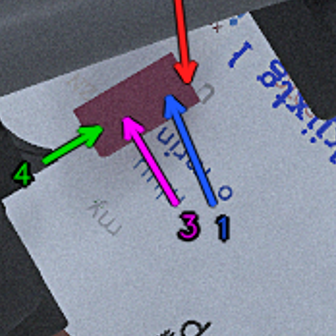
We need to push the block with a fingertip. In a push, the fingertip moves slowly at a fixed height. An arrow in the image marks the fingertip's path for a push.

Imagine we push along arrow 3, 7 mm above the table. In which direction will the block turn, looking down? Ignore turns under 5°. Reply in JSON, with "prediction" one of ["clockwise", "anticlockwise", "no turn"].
{"prediction": "clockwise"}
